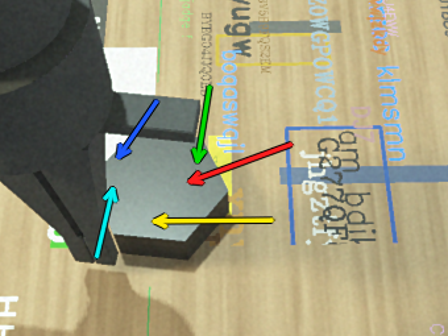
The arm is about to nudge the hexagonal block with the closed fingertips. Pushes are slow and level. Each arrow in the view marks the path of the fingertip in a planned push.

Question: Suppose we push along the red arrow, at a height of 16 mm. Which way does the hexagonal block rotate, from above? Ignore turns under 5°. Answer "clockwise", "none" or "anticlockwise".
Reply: none

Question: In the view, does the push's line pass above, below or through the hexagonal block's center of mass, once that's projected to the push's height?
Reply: Through it

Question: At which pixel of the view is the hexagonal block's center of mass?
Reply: (161, 195)

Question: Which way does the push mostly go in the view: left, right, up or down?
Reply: left

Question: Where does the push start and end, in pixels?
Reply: From (290, 144) to (190, 181)
